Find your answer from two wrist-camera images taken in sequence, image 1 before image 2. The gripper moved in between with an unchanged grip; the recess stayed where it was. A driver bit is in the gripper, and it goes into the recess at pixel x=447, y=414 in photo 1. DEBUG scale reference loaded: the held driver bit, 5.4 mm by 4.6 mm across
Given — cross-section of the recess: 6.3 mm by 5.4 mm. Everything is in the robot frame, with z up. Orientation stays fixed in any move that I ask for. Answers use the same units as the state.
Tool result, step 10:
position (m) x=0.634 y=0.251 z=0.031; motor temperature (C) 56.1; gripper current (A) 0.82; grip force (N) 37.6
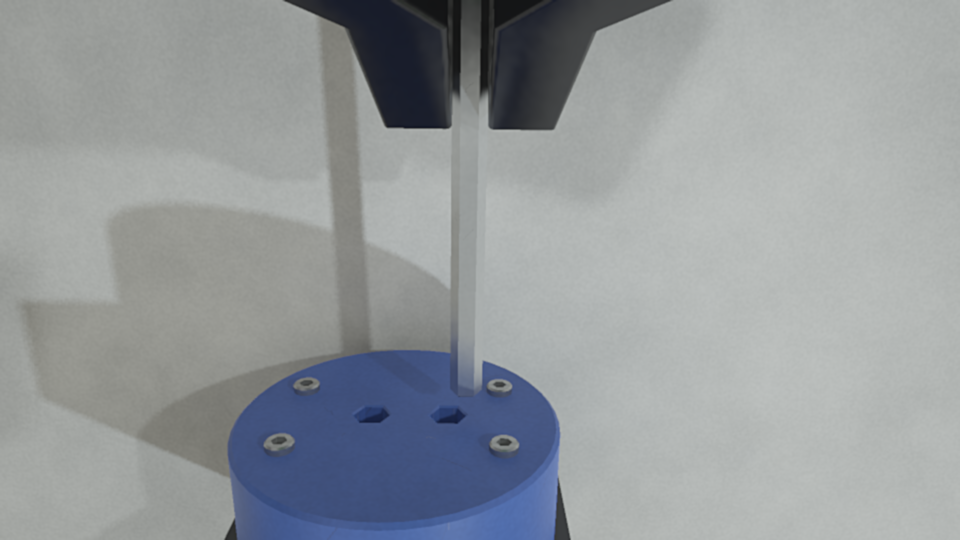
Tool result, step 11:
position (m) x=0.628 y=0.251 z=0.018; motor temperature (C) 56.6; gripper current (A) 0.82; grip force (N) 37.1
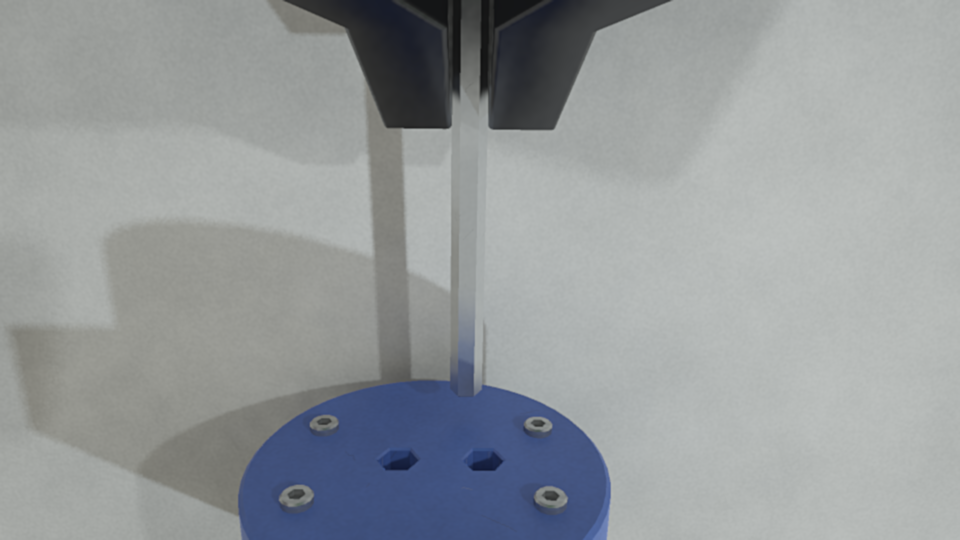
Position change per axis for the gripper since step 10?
x=-0.006 y=0.000 z=-0.013
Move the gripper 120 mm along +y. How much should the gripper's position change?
x=0.000 y=0.120 z=0.000
